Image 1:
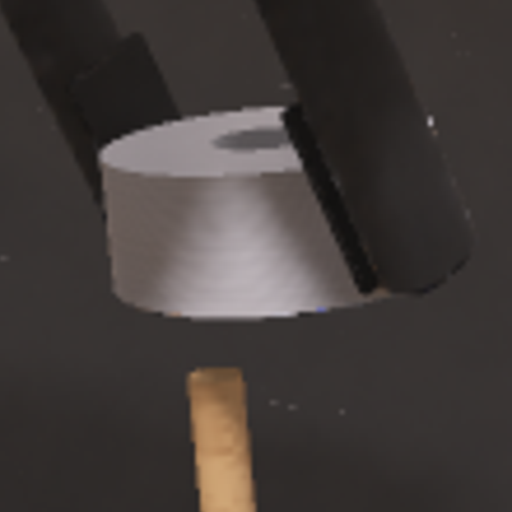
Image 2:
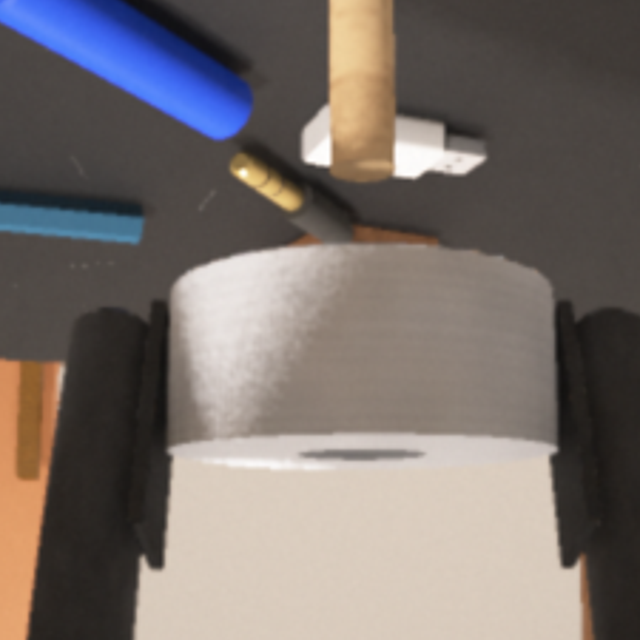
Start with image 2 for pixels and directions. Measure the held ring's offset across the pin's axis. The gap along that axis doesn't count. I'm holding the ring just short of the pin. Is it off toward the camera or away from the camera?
It's off away from the camera.
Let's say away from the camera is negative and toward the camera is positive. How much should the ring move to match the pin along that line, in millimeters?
+12.5 mm
